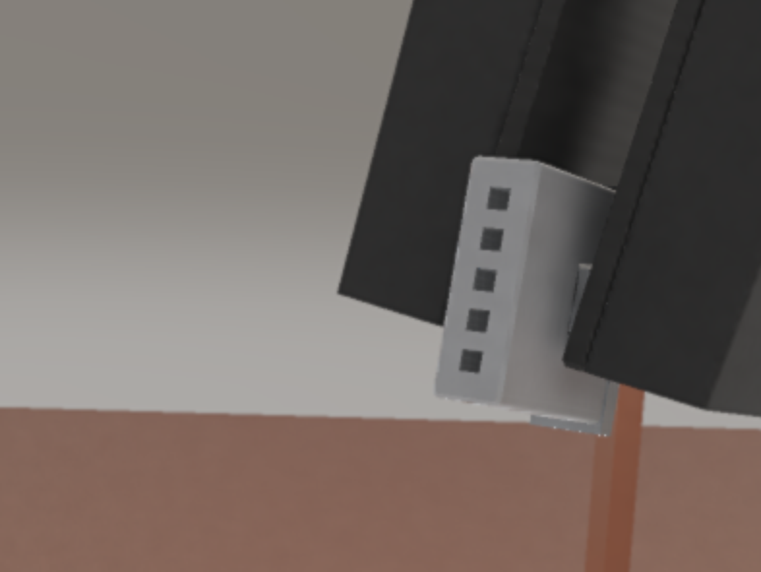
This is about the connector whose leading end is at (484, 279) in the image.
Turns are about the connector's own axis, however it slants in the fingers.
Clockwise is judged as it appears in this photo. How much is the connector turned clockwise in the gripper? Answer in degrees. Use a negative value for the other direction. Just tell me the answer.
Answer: -9
